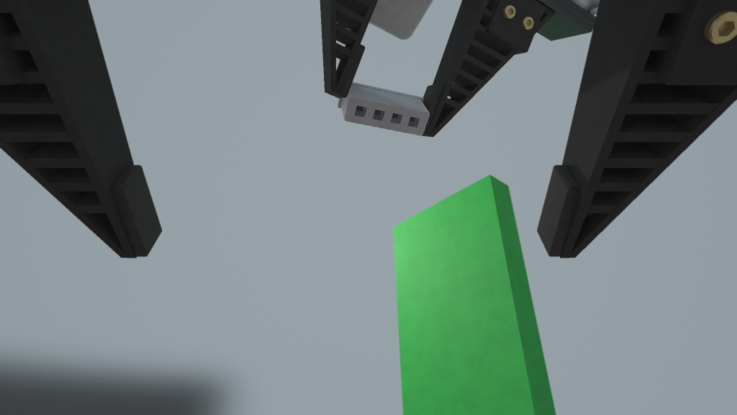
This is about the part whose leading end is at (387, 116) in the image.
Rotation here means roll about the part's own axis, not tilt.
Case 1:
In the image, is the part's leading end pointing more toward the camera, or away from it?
toward
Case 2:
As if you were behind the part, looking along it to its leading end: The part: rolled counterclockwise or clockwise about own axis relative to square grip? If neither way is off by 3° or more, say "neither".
clockwise
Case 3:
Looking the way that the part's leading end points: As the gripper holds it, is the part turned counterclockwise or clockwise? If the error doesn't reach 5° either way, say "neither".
clockwise
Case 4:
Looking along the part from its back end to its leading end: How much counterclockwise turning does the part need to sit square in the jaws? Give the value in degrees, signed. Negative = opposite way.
13
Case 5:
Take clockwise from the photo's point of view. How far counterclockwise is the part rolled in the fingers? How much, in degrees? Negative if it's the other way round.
13
